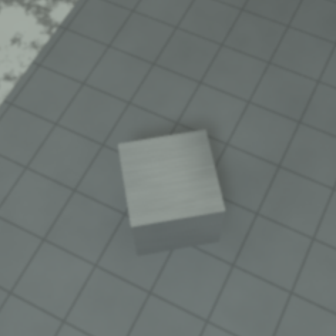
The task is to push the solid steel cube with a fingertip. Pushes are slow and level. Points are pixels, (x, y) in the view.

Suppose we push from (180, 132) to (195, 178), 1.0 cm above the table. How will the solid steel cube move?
It slides, and turns clockwise by about 15° (seen from above).
